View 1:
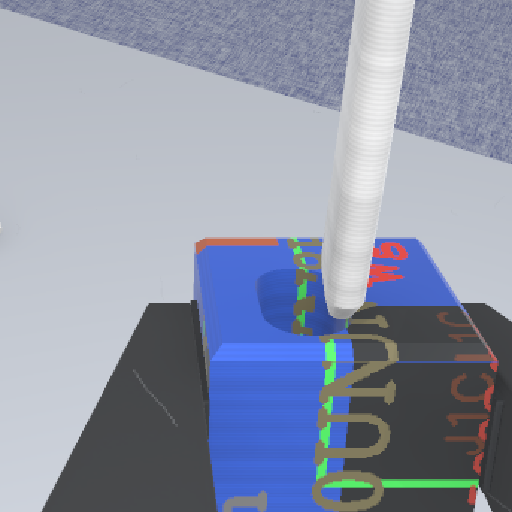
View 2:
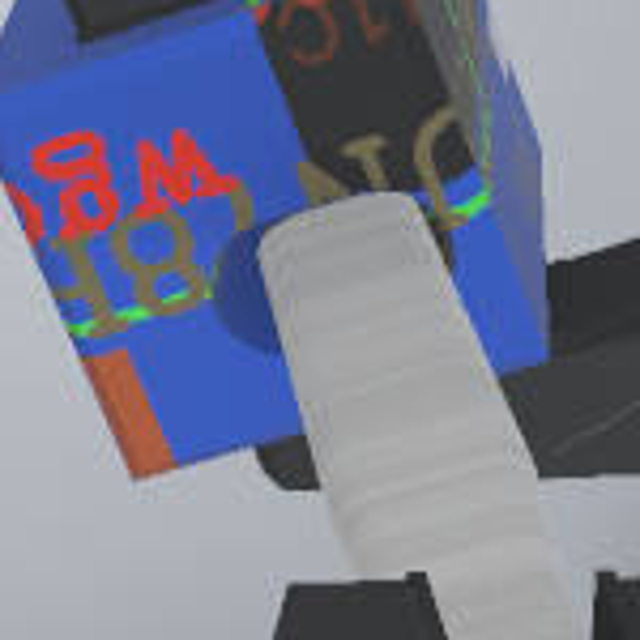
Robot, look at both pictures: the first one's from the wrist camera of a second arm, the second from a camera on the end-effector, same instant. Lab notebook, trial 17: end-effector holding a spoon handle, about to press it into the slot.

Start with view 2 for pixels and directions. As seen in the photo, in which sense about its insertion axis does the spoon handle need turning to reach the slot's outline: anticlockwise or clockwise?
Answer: anticlockwise

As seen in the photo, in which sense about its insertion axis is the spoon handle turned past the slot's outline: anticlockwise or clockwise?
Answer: clockwise

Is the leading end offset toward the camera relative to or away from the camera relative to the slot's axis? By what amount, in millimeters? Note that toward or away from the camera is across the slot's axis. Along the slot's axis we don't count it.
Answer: toward, 5 mm

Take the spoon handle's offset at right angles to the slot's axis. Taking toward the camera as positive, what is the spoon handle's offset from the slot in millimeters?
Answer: 5 mm

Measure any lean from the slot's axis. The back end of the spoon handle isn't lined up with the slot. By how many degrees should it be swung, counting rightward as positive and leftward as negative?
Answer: -9°

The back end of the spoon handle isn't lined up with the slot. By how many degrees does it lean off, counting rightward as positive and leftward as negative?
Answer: +9°

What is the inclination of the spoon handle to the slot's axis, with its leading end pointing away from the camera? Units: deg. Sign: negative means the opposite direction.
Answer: +5
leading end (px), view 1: (338, 301)
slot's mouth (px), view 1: (302, 300)
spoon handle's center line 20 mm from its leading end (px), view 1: (356, 181)
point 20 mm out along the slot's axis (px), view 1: (311, 171)
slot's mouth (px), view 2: (331, 274)
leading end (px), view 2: (334, 221)
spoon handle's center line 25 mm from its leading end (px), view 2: (374, 331)
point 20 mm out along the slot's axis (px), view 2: (318, 380)
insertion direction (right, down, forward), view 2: [0.17, -0.41, 0.90]
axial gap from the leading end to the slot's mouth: 1 mm
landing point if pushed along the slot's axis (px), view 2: (335, 217)
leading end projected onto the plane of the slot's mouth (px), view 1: (338, 306)
